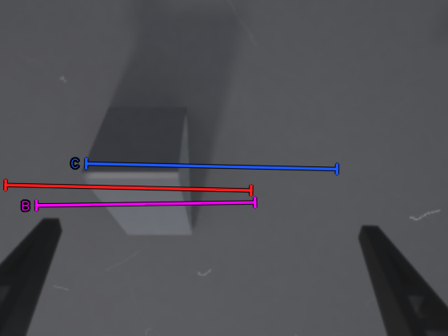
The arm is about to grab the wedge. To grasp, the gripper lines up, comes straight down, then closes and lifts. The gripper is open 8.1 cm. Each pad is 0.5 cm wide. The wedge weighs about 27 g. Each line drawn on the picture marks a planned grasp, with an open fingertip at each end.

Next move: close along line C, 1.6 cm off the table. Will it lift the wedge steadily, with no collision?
Yes
